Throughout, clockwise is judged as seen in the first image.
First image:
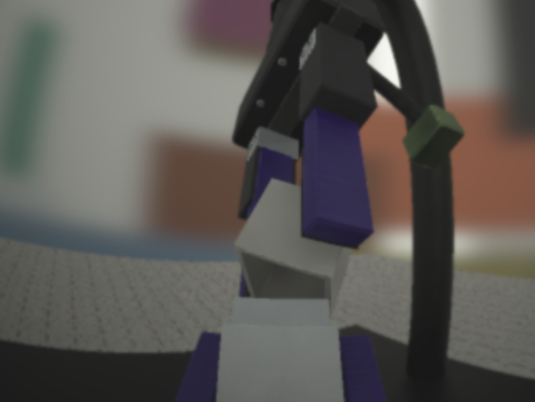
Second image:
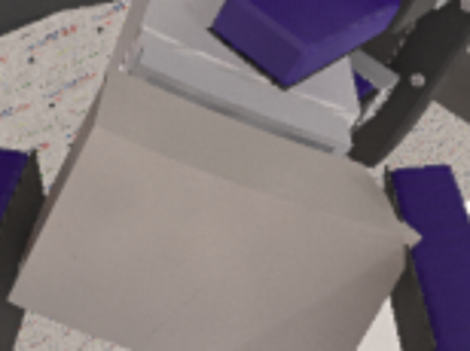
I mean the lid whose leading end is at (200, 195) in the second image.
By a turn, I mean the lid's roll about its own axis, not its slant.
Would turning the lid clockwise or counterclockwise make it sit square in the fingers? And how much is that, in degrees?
25° clockwise
